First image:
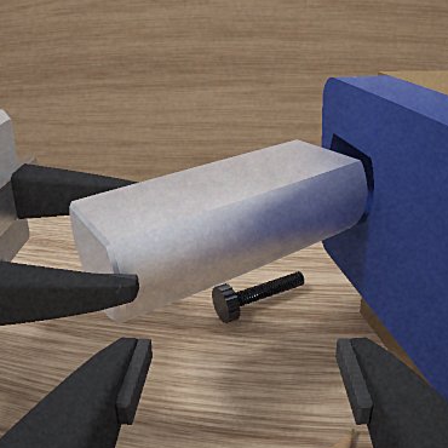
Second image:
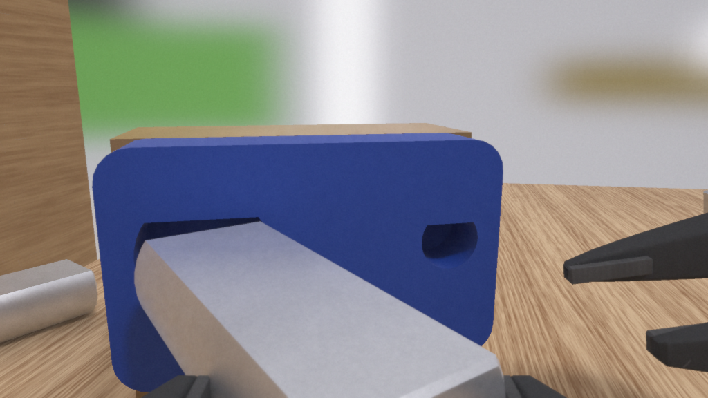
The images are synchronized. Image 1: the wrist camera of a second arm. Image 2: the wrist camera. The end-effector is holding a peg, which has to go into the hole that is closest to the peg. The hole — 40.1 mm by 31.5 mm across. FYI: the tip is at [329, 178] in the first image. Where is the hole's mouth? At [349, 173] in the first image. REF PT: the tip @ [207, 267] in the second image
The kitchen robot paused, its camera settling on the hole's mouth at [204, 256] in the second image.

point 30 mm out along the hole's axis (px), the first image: [272, 182]
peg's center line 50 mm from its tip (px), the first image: [213, 217]
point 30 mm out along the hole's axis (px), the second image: [197, 295]
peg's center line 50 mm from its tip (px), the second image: [289, 342]
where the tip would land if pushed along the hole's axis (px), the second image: [209, 257]
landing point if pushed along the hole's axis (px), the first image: [350, 175]
